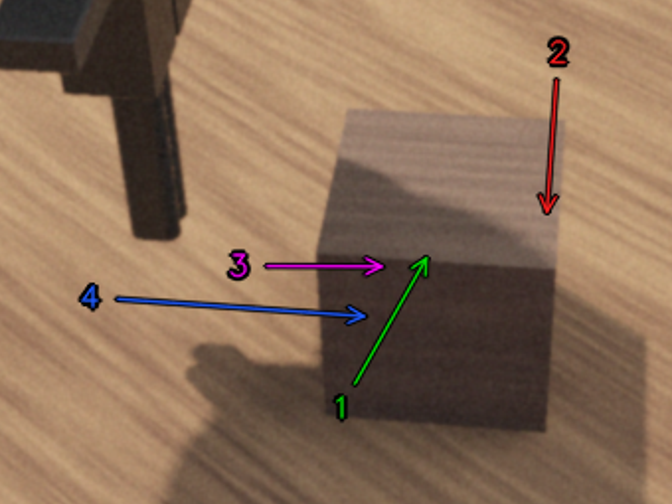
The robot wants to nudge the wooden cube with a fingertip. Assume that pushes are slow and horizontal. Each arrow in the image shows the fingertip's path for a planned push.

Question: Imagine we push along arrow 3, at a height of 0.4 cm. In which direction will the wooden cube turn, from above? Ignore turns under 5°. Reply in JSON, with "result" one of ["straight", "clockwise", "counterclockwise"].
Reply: {"result": "clockwise"}
